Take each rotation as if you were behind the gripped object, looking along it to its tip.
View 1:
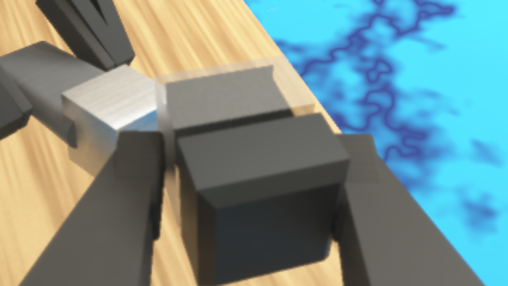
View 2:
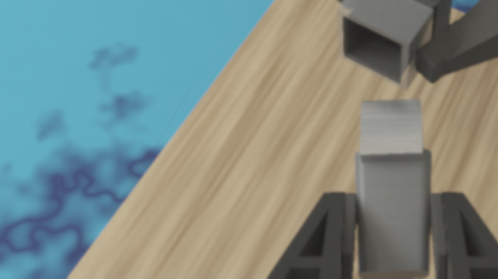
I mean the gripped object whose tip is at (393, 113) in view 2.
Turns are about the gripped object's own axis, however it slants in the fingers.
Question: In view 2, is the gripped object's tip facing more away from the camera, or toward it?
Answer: Away

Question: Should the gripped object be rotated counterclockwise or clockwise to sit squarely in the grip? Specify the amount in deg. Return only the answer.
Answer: Clockwise, 4 deg
